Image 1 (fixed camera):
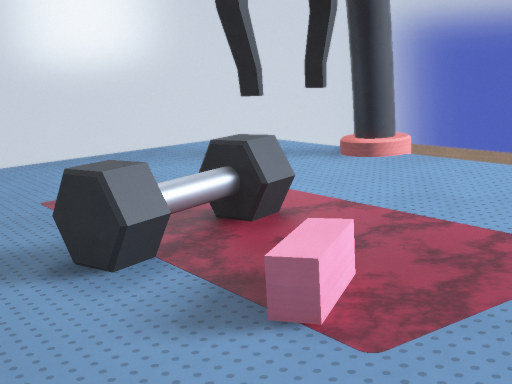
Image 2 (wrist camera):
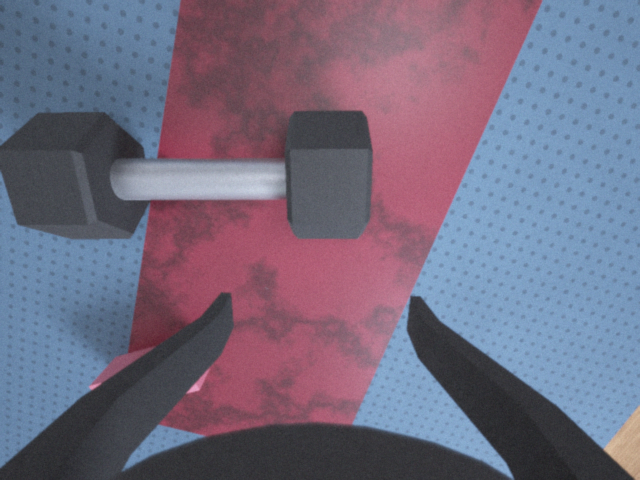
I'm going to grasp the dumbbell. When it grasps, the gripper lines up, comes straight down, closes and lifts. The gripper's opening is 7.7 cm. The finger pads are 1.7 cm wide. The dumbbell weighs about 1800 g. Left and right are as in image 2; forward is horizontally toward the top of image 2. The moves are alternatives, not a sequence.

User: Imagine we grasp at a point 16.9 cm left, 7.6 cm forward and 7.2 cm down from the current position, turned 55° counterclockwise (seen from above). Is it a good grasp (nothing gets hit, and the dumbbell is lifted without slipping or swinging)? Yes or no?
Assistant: No

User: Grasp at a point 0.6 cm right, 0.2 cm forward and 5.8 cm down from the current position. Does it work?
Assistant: No
